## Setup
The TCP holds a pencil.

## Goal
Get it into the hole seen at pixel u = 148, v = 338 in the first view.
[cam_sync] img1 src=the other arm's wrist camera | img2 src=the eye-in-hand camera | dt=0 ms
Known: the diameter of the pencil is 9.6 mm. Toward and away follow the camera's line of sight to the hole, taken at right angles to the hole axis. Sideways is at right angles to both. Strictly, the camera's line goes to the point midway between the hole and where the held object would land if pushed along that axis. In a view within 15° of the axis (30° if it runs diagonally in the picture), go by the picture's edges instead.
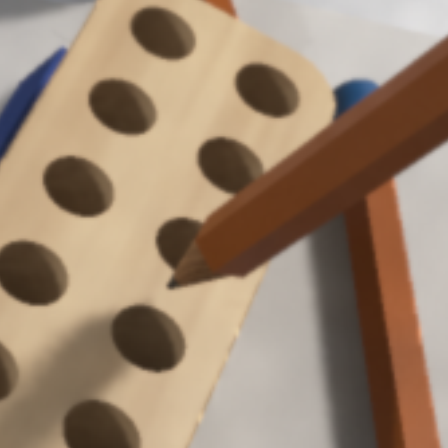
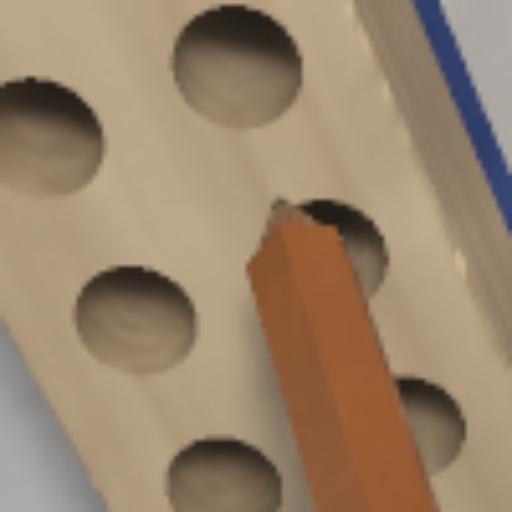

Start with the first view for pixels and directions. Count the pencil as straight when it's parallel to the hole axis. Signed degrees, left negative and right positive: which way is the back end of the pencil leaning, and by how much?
+12°

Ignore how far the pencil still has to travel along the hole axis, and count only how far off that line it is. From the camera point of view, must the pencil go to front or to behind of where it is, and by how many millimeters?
To front, 7.3 mm

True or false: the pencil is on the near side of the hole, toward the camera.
False

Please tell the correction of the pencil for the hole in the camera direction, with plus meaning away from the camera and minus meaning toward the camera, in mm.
-7.3 mm

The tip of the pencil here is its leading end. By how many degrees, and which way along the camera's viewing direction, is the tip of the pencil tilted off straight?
2° away from the camera

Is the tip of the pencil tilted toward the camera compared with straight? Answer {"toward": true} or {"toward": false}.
{"toward": false}

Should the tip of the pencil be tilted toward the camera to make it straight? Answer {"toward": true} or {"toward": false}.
{"toward": true}
